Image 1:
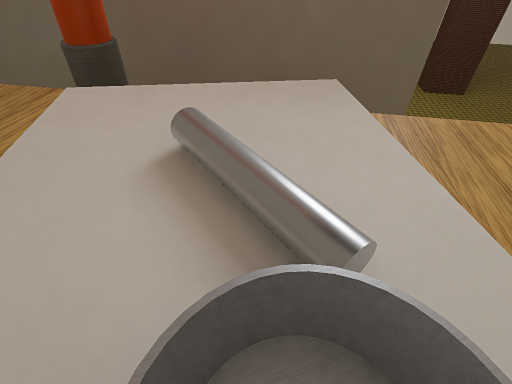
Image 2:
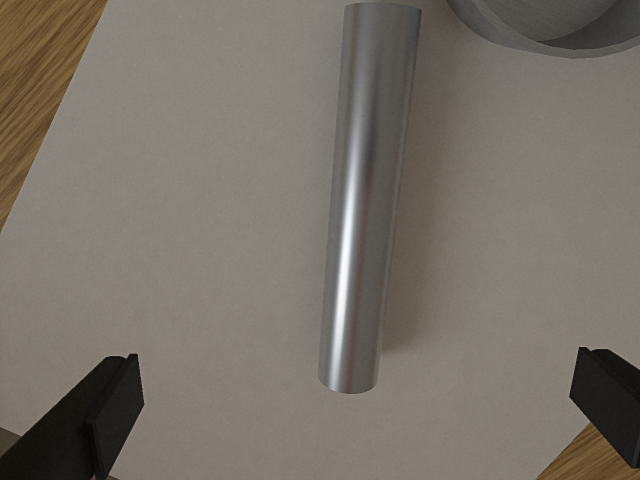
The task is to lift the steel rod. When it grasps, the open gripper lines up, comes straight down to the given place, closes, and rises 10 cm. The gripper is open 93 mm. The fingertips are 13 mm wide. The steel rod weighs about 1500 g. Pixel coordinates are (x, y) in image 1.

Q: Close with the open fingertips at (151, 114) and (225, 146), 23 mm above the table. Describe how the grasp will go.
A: A finger hits the steel rod on the way in.
